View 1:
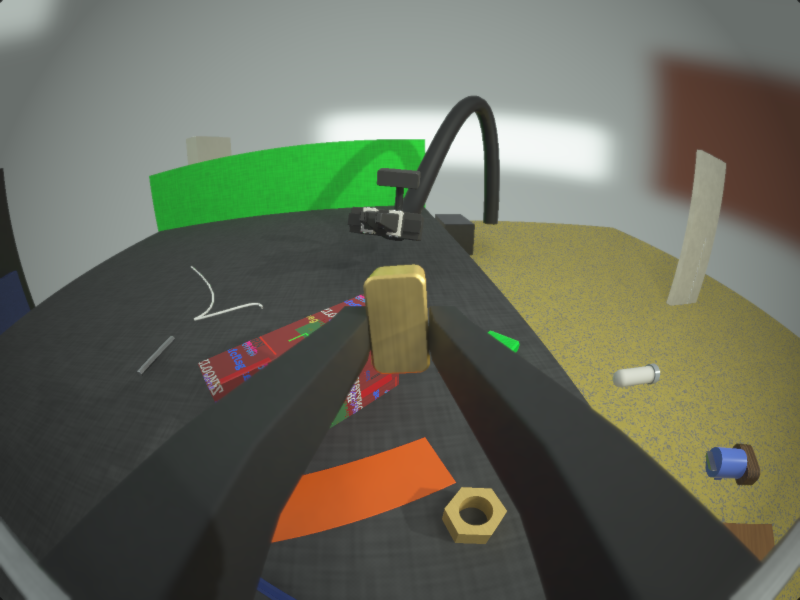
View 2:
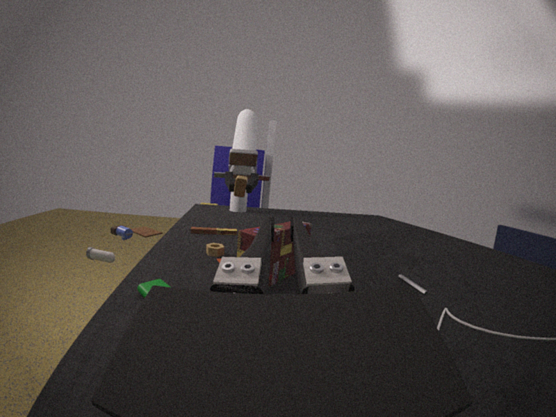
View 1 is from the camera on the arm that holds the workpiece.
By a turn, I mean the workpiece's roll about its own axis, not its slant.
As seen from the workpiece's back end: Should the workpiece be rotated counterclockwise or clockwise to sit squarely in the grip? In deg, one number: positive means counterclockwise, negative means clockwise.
-5

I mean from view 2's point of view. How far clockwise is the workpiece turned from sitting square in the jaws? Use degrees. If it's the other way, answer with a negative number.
5

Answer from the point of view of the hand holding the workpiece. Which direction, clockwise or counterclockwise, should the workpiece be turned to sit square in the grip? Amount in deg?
Clockwise, 5 degrees
